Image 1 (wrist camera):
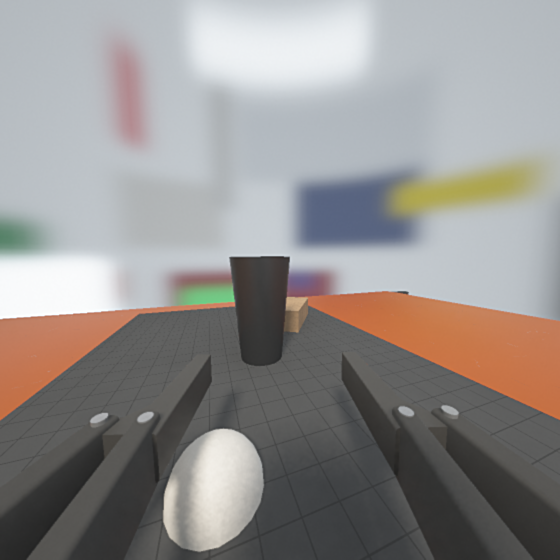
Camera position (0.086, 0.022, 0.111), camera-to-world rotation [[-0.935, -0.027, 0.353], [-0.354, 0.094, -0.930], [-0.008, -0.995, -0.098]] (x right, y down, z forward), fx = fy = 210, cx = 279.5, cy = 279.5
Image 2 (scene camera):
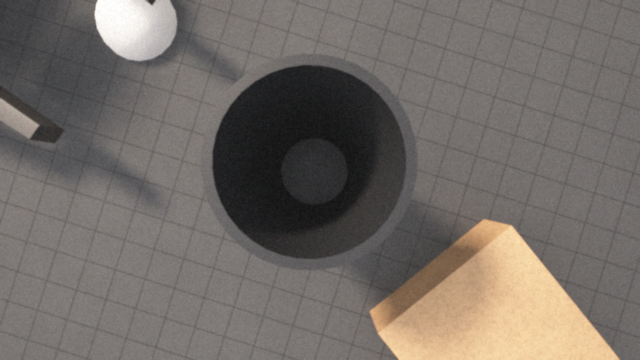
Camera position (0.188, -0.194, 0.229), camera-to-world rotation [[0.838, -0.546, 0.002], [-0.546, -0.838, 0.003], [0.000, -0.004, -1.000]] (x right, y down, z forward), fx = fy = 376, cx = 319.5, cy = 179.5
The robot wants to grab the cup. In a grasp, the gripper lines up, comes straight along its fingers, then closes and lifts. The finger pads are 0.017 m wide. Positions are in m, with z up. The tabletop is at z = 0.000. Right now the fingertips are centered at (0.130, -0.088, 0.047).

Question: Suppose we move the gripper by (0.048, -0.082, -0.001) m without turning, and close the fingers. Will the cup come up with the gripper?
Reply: No
